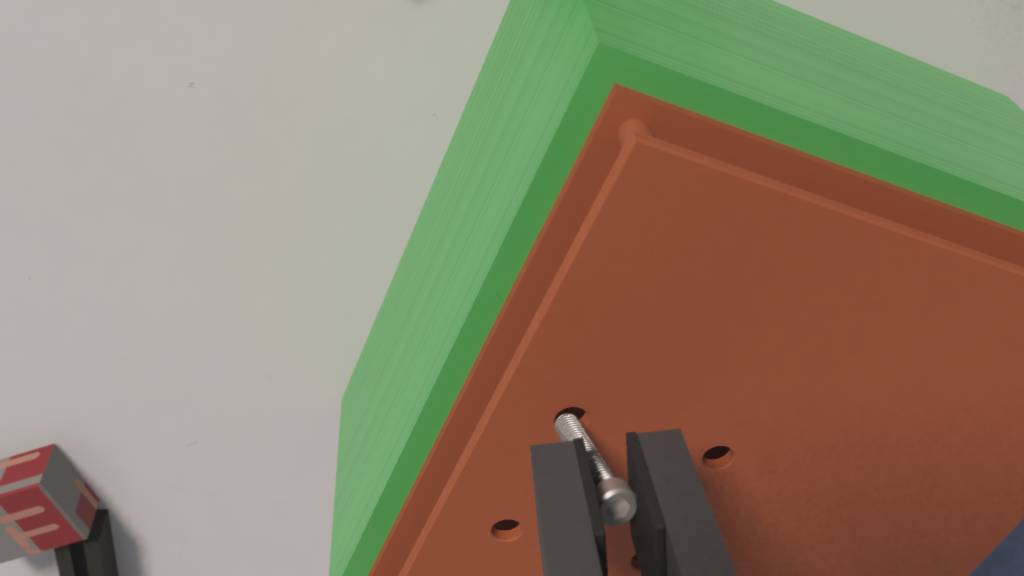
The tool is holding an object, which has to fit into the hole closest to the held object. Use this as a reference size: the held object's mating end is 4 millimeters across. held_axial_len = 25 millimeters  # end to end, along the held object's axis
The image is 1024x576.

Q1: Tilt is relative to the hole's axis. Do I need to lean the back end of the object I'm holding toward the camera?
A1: No.
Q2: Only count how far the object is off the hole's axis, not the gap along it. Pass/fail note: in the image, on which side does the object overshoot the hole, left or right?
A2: Left
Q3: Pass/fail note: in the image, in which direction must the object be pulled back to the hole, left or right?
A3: Right
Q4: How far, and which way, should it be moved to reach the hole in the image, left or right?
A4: 1.0 mm right
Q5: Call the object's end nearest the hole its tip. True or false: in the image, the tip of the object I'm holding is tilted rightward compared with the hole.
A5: False
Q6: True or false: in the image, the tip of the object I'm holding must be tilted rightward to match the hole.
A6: True
